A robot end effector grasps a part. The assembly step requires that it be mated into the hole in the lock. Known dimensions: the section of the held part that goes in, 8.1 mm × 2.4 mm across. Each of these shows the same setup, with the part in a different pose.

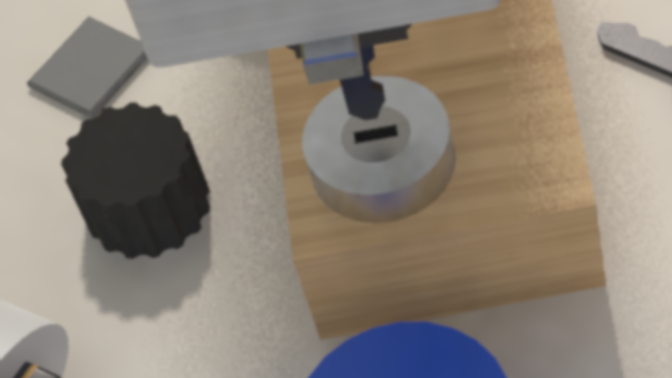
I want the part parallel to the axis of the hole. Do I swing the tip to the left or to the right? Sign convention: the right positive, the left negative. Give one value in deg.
0
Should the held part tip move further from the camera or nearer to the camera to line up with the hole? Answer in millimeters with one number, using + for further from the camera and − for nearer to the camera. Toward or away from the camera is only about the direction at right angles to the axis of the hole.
0
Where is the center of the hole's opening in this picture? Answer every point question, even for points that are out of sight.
(375, 134)
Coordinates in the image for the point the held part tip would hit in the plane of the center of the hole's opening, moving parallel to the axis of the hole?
(375, 134)
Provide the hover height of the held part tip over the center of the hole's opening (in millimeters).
6 mm

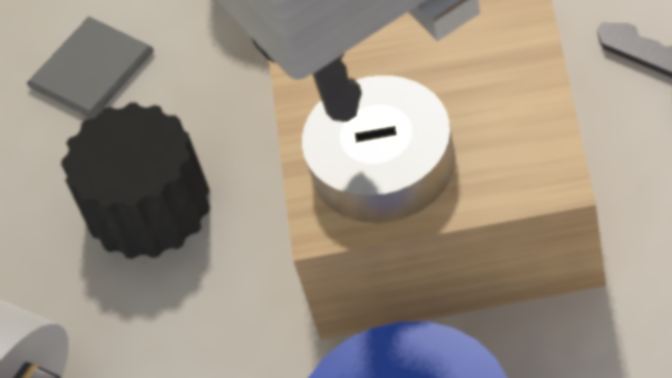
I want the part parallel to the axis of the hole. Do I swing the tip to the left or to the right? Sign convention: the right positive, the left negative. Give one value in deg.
-2
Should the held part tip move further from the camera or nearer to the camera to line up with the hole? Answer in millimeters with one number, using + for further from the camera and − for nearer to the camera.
2
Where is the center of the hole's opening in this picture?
(375, 134)
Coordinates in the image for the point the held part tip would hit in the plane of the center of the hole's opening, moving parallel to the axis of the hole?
(357, 145)
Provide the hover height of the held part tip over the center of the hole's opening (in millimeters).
10 mm
